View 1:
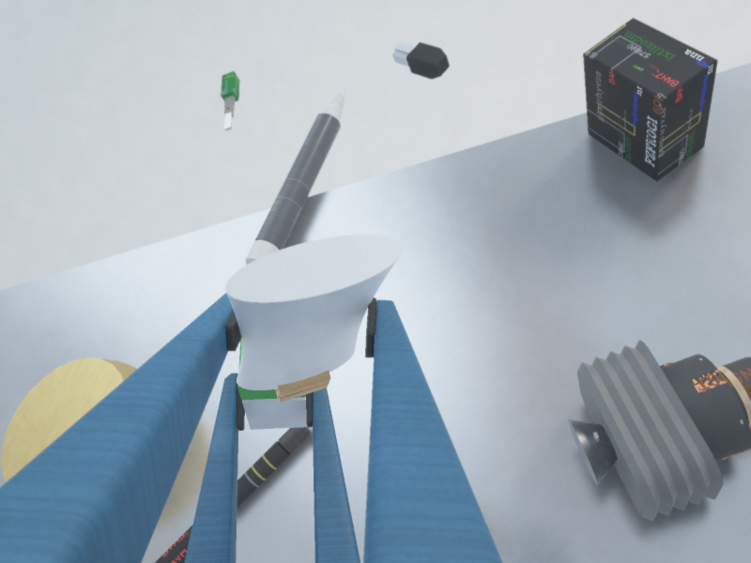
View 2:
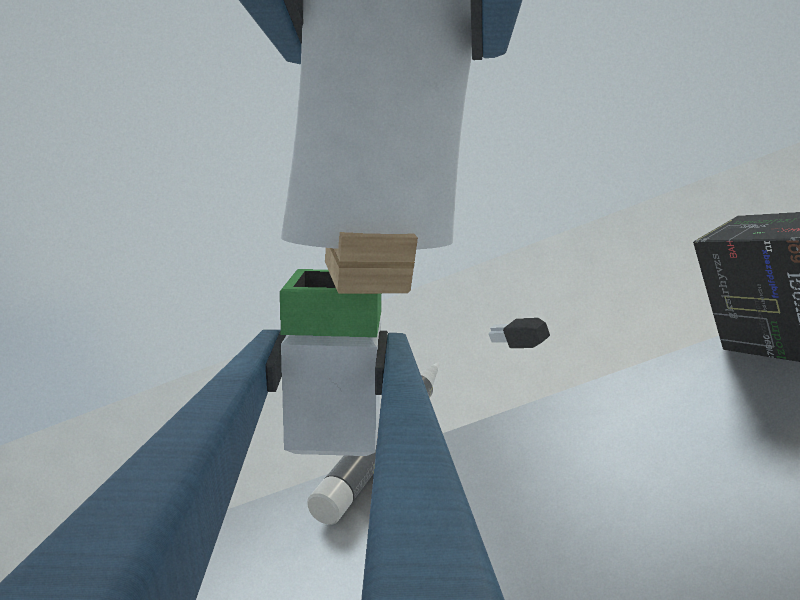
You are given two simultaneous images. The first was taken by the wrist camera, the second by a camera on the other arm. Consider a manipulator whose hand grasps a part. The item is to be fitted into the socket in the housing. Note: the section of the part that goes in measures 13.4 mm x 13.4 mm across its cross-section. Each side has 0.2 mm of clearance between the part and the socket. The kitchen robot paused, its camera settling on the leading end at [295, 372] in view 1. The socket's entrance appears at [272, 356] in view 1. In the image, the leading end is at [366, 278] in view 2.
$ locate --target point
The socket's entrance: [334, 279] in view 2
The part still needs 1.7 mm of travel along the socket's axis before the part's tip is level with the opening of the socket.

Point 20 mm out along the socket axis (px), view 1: [265, 320]
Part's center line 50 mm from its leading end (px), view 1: [309, 303]
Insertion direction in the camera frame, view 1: [-0.07, 0.54, 0.84]
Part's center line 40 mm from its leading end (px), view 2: [389, 49]
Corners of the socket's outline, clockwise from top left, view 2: [304, 270], [371, 272], [366, 288], [292, 286]
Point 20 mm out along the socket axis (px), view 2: [333, 175]
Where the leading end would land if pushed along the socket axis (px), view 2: [365, 287]
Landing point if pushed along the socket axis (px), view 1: [296, 375]

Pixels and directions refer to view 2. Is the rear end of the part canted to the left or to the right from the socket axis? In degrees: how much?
Right, 5°

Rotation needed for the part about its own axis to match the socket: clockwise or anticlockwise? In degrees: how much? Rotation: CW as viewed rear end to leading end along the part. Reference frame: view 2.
Clockwise, 17°

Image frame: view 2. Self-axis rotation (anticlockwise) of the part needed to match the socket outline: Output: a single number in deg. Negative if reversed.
-17

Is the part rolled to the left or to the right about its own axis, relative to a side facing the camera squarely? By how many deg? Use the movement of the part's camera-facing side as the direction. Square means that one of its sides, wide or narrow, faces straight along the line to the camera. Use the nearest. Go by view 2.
Right, 15°

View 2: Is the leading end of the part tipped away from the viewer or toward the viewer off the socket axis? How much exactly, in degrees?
Away, 10°

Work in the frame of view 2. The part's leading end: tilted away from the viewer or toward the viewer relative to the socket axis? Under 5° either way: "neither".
Away

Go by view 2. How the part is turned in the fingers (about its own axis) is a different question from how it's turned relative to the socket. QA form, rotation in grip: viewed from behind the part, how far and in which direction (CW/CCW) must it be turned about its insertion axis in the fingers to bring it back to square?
23° CW

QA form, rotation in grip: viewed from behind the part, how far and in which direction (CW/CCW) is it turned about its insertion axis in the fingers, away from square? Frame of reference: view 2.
23° CCW

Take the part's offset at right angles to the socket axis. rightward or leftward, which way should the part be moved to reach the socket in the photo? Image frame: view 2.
leftward

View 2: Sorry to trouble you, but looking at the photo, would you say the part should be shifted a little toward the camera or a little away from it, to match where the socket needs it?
away

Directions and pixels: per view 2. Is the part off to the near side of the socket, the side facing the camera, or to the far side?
near

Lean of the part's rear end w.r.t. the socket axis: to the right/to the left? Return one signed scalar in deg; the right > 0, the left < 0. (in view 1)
4

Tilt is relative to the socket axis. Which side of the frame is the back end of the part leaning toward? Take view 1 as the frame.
Right

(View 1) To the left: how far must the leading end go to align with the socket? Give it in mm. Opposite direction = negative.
5.8

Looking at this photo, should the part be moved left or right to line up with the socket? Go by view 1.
It should be moved left.
